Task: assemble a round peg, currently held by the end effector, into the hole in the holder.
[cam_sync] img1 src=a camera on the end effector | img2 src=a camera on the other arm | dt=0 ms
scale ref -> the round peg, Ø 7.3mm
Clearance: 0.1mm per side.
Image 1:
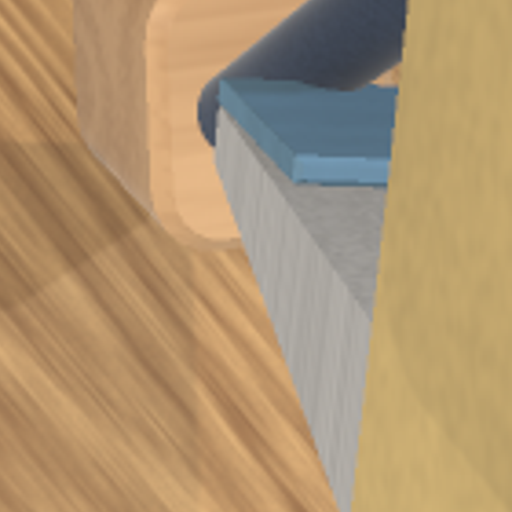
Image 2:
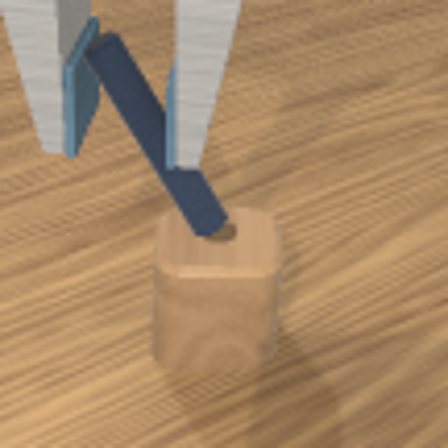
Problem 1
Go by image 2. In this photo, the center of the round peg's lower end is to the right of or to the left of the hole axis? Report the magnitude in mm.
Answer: 1.2 mm left
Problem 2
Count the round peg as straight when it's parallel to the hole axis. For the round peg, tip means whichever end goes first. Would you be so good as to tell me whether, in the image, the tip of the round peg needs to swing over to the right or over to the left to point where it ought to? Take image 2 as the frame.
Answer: It needs to swing 30° over to the left.
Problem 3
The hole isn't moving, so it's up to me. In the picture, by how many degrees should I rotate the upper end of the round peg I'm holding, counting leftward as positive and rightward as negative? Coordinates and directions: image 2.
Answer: -30°
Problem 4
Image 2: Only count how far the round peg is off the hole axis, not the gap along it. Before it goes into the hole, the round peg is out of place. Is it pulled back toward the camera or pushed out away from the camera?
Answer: Pulled back
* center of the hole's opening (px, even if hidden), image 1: (294, 100)
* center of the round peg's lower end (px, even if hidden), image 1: (236, 117)
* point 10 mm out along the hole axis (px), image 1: (342, 135)
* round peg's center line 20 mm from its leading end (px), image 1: (331, 47)
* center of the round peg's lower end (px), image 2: (212, 227)
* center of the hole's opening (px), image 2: (218, 231)
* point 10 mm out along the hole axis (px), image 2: (221, 188)
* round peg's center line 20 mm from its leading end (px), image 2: (161, 143)
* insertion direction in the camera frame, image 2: [-0.11, 0.91, 0.40]
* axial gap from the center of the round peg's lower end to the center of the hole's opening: 6.5 mm
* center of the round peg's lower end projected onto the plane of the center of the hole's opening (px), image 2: (211, 255)
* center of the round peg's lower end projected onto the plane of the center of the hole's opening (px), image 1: (208, 95)
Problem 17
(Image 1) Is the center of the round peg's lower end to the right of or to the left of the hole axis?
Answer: left
